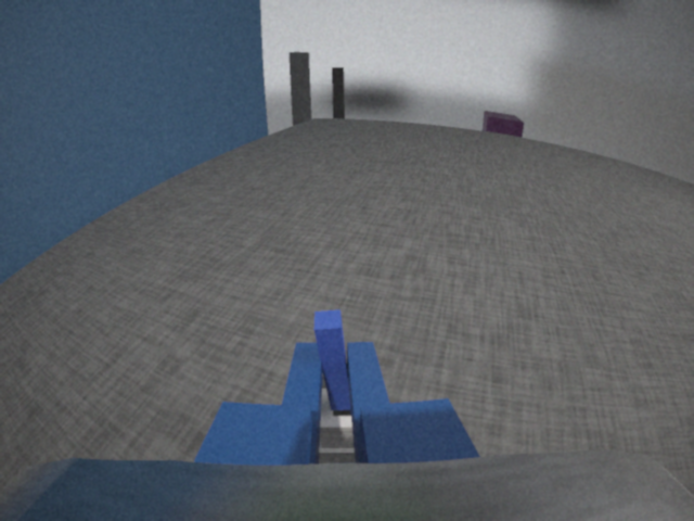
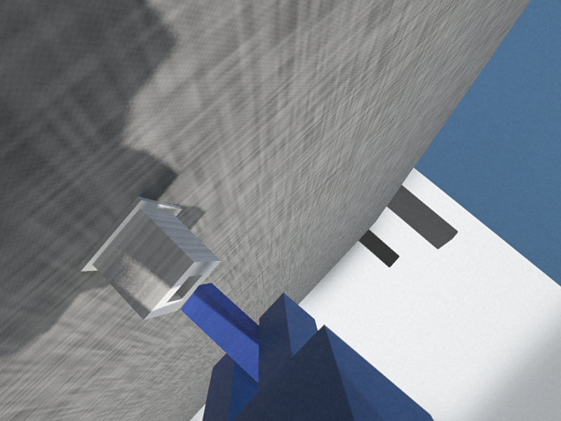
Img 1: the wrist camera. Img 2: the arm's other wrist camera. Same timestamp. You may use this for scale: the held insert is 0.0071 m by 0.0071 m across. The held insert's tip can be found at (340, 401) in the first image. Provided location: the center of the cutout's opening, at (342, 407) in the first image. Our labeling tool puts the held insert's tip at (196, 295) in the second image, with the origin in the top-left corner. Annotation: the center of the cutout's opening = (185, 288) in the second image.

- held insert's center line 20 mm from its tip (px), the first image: (335, 367)
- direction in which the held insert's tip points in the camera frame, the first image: [0.07, 0.83, 0.55]
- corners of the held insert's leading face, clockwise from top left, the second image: (198, 285), (211, 282), (193, 305), (180, 309)
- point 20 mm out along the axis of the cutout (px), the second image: (245, 350)
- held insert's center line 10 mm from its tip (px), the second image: (227, 324)
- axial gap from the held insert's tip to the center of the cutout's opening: 3.1 mm
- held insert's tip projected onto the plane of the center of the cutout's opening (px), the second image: (187, 286)
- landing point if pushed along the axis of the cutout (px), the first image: (341, 406)
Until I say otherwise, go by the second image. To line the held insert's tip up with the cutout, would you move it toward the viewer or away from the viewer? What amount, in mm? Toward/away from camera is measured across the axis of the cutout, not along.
0.1 mm toward
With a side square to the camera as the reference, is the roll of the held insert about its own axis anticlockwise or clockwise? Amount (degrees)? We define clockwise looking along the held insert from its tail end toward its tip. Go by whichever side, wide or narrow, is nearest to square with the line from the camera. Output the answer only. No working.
20.7° anticlockwise
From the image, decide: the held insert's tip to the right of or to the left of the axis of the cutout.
right
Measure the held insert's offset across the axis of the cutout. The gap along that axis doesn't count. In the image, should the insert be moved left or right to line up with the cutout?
Left
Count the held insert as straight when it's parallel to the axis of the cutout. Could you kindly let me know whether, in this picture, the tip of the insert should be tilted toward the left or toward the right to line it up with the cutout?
The tip should be tilted toward the right.
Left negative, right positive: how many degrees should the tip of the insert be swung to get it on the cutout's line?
2.8°
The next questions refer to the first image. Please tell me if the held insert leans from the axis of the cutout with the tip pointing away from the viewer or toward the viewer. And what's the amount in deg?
1.1° away
